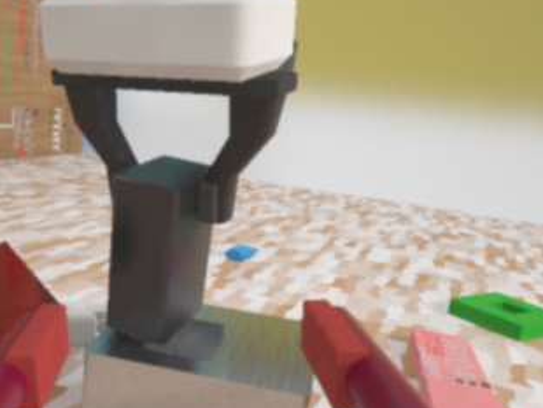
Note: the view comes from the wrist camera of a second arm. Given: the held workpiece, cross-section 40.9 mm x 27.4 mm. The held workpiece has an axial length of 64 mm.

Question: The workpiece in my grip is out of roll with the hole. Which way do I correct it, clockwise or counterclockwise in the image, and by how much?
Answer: Counterclockwise, by 12°.

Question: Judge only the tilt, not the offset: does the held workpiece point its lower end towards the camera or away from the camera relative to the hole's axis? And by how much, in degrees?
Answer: 8° away

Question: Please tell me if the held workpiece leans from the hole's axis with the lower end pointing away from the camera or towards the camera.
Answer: away

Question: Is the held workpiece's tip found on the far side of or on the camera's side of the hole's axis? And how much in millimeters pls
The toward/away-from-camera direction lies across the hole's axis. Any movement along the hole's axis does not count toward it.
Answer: 9.6 mm to the far side

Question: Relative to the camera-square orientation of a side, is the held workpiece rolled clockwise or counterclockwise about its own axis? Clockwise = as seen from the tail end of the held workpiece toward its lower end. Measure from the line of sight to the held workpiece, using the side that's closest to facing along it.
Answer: clockwise

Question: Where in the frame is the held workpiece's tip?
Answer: (155, 317)

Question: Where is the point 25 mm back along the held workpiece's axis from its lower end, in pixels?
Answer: (160, 264)

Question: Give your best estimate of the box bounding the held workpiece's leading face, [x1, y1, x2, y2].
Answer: [104, 291, 202, 346]

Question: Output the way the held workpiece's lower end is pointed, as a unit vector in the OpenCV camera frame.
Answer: [-0.09, 0.89, 0.45]

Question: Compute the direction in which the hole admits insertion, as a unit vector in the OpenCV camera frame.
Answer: [-0.09, 0.94, 0.32]

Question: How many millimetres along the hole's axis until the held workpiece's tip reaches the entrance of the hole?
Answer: 3.4 mm

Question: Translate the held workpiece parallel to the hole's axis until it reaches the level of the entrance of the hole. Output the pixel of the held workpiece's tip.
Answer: (155, 324)

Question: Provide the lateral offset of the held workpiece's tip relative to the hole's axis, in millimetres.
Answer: 17.4
